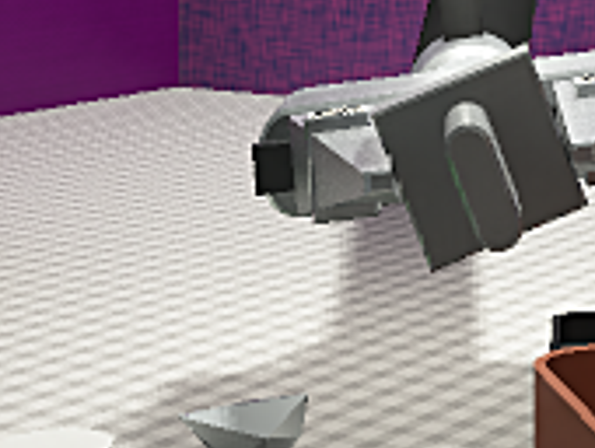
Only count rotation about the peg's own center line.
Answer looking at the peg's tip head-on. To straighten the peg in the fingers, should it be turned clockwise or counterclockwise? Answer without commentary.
Clockwise
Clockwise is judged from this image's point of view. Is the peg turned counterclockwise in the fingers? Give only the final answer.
Yes
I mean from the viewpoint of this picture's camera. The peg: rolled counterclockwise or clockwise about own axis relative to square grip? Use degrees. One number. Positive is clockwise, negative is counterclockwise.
-15
